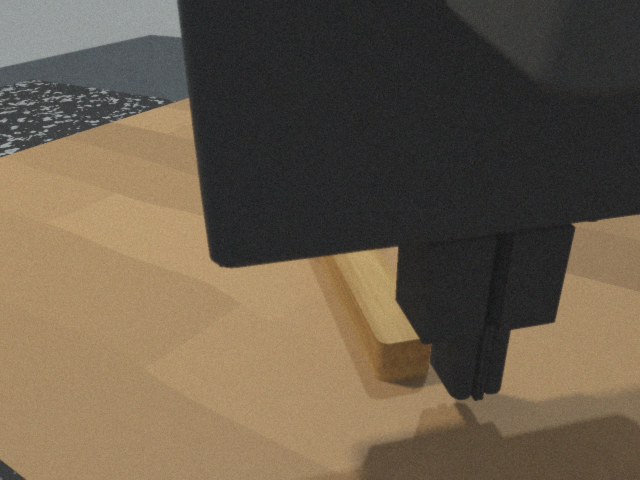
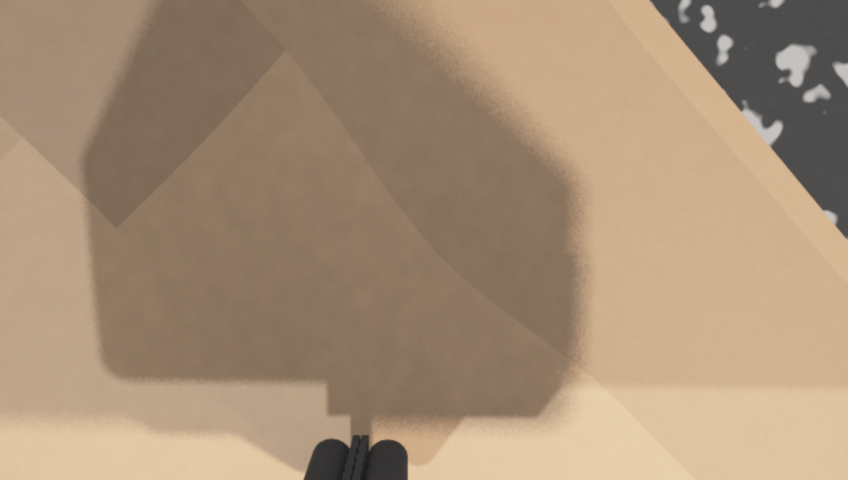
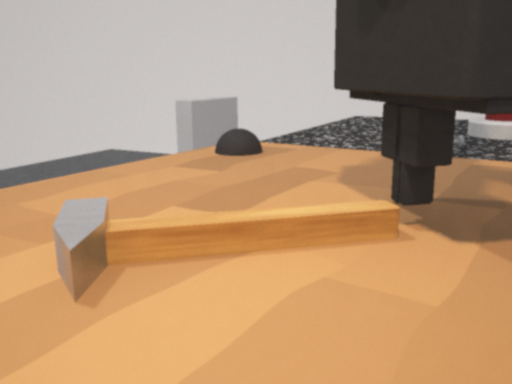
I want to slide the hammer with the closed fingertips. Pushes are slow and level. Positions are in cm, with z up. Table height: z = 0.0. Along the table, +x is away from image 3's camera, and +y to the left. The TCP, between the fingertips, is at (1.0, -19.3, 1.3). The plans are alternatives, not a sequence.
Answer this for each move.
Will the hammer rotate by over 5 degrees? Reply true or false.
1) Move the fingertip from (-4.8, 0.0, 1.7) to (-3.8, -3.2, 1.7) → false
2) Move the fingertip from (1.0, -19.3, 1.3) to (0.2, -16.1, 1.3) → false
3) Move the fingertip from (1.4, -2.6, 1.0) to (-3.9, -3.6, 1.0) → false
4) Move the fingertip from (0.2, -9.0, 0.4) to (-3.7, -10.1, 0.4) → true
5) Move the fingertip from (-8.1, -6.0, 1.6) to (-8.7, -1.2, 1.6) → true
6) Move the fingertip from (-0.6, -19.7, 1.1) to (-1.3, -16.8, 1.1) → false
